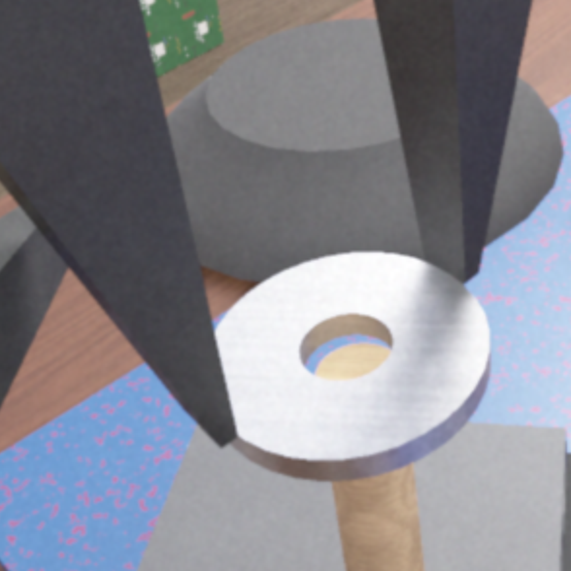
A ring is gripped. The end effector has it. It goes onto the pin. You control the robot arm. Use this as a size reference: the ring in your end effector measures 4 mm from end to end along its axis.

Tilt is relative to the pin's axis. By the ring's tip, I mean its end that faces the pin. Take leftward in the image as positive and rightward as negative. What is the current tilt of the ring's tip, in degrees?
-2°
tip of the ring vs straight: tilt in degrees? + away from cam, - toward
+2°
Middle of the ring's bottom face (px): [350, 368]
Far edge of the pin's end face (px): [355, 343]
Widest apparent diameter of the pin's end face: 89 px
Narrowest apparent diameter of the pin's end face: 62 px
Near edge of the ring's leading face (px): [364, 480]
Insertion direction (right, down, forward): [0.09, 0.86, 0.51]
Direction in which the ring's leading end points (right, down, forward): [0.13, 0.84, 0.53]
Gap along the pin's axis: 1 mm
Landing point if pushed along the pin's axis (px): [350, 374]
